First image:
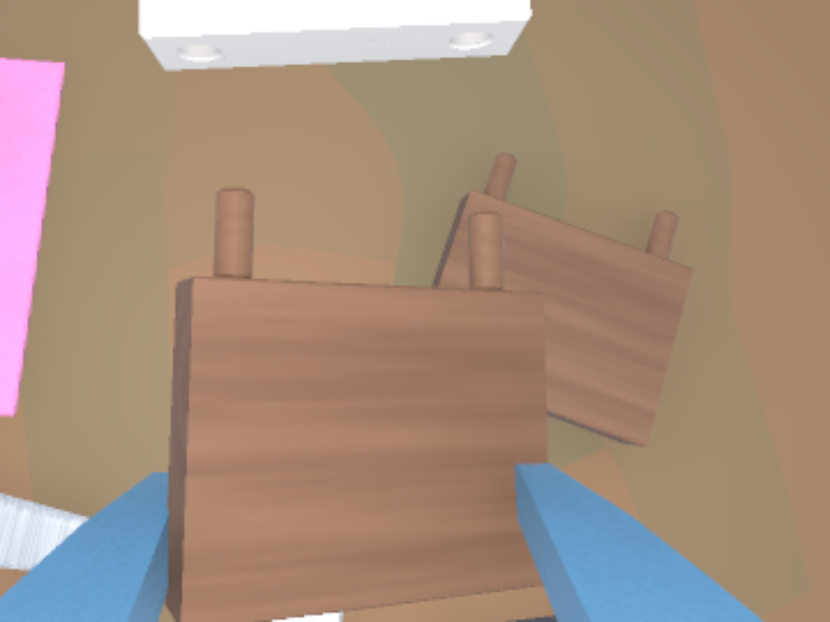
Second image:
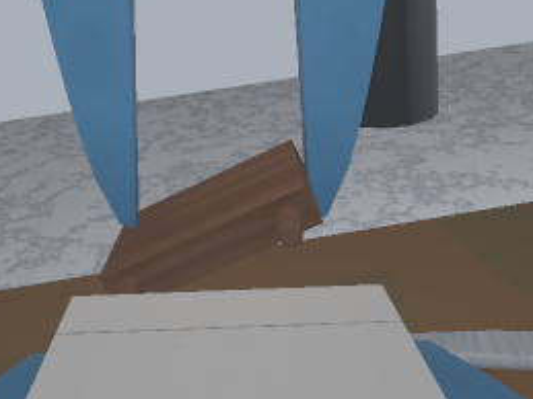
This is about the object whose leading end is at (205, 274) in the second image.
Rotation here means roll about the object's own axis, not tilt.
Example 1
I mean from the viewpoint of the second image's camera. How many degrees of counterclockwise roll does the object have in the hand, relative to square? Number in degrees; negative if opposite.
24
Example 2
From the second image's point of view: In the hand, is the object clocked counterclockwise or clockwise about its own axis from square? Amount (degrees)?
Counterclockwise, 24°
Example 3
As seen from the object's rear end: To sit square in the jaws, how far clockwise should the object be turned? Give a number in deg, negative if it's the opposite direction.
-24
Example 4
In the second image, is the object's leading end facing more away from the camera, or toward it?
Toward
